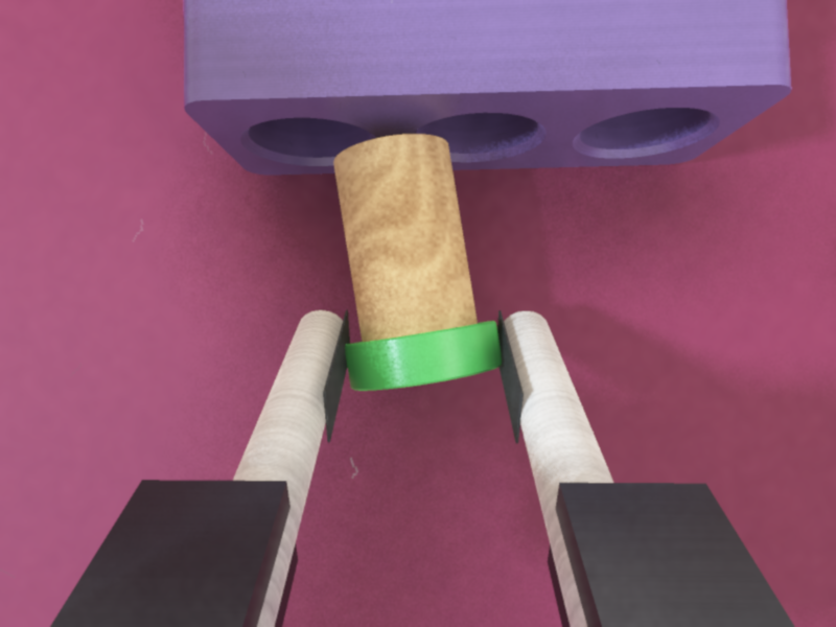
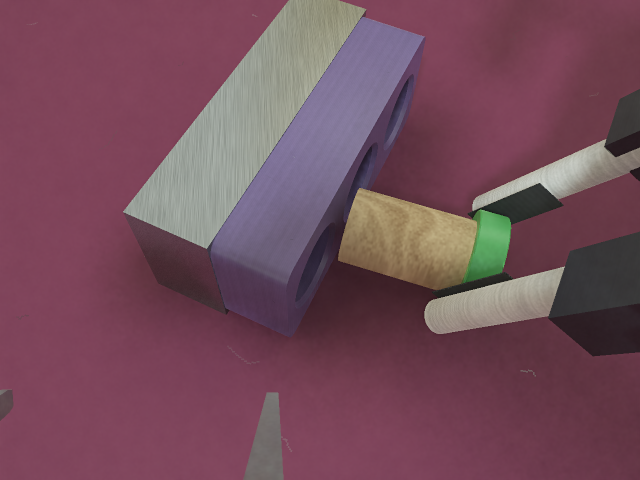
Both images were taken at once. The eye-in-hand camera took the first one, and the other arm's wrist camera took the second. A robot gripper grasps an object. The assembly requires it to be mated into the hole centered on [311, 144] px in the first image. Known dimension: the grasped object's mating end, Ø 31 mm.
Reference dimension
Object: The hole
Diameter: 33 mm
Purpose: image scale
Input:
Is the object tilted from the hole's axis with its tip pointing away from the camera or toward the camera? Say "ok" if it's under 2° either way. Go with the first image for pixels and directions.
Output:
ok

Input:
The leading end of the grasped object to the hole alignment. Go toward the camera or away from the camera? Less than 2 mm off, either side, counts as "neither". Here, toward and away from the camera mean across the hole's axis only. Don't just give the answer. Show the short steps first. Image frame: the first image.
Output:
The first image: tip at [391, 155], hole at [311, 144]
The second image: tip at [349, 224], hole at [316, 265]
Let g be the gap along the axis, d the offset away from the first image's camera, and s the offset to the right in the first image
s ≈ 21.4 mm
In the first image it looks 2.0 mm out along the axis: 0.94 g + 0.34 d - 0.02 s = 2.0
In the second image it looks -20.8 mm across the axis (down is positive): 0.55 d - 0.84 s = -20.8
Solving: g = 4.4 mm, d = -5.1 mm
=> Away

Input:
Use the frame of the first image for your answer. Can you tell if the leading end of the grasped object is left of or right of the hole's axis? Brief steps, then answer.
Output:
Tip at [391, 155], hole at [311, 144]
Gap along the axis ≈ 4.5 mm
Pushed straight in, it lands at [391, 139]
Its miss has a component of 79.8 px right
Scale that way ≈ 3.72 px/mm
Offset = 79.8 / 3.72 = 21.5 mm
=> Right

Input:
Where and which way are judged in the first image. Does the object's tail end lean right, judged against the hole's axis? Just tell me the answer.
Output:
Yes
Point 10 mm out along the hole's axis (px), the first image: [311, 181]
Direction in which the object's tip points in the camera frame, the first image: [-0.16, -0.99, 0.02]
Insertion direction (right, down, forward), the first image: [-0.02, -1.00, 0.04]
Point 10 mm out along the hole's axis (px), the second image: [339, 275]
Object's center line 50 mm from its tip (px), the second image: [469, 259]
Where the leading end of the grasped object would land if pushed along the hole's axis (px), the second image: [339, 220]
